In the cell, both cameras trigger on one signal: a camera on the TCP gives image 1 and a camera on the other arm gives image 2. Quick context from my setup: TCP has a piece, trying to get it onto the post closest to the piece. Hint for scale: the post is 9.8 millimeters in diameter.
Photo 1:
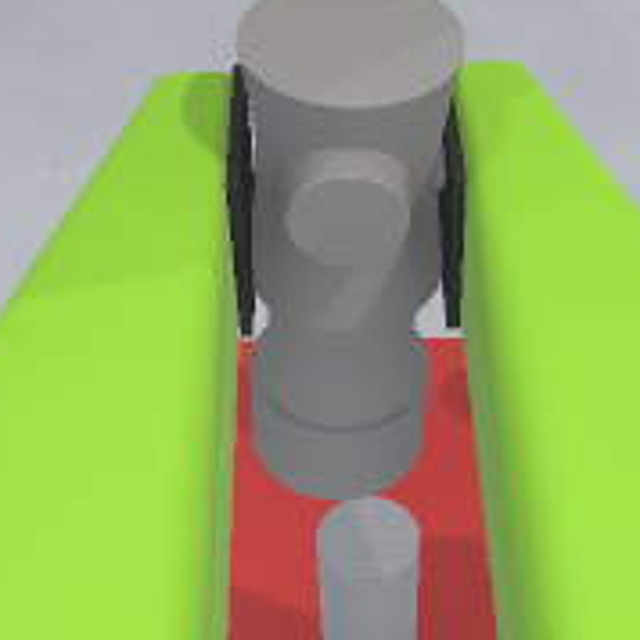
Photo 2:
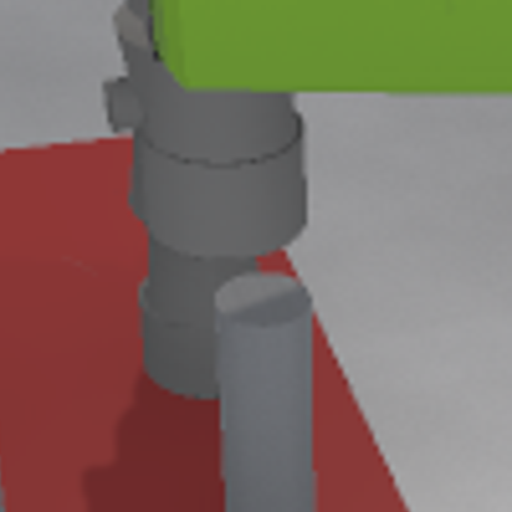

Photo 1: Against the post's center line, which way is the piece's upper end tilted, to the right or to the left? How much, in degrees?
2.6 degrees right

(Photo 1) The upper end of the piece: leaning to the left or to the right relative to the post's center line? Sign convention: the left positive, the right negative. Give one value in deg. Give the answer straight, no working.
-2.6

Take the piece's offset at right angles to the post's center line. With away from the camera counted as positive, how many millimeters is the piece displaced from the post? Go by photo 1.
3.9 mm

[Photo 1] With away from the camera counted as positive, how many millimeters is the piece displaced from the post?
3.9 mm
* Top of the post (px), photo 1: (368, 537)
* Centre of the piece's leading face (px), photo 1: (337, 433)
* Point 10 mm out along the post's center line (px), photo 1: (367, 474)
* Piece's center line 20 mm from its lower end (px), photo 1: (343, 277)
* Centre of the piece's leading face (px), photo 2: (227, 221)
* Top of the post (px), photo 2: (263, 299)
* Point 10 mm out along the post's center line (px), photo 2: (260, 212)
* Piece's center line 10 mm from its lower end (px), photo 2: (222, 124)
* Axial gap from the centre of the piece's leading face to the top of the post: 11.1 mm
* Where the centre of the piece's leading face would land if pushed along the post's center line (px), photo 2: (232, 318)
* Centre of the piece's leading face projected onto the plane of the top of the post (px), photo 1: (340, 505)
